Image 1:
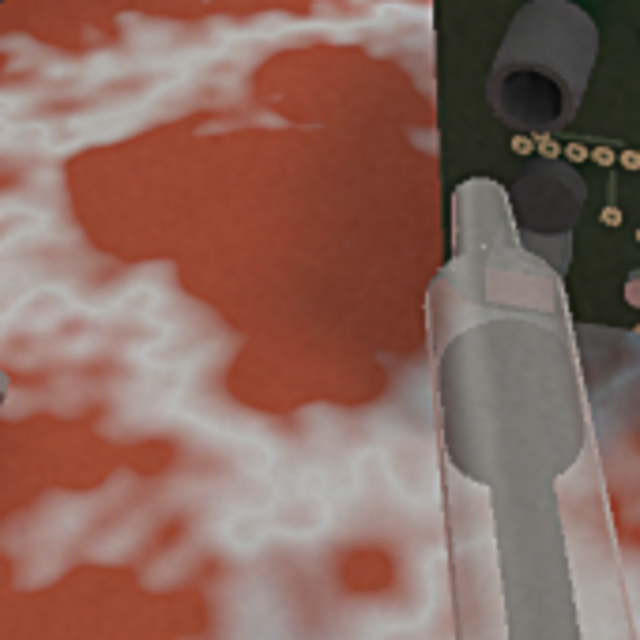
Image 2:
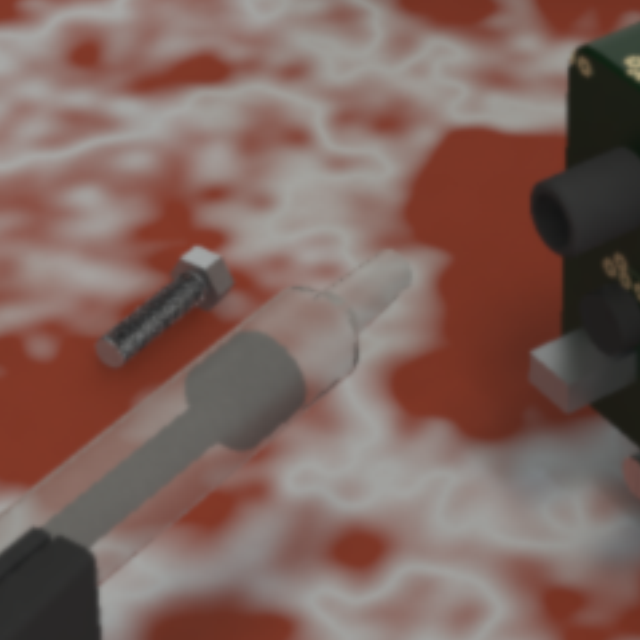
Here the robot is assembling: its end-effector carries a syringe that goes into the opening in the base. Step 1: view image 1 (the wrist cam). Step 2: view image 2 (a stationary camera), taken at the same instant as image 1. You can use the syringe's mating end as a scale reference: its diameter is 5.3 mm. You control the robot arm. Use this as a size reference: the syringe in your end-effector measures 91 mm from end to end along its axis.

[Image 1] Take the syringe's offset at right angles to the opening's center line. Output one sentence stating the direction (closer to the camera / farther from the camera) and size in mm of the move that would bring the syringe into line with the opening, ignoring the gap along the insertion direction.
Move it 3 mm farther from the camera.

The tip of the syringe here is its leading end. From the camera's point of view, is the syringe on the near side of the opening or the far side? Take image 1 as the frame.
The near side.

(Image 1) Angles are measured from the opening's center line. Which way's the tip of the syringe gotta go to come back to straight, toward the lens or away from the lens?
Toward

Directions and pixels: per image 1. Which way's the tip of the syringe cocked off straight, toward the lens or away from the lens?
Away

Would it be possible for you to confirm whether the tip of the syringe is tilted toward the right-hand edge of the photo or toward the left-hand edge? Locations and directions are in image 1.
It is tilted toward the left-hand edge.

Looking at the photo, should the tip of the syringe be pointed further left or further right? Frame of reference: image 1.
It should be pointed further right.
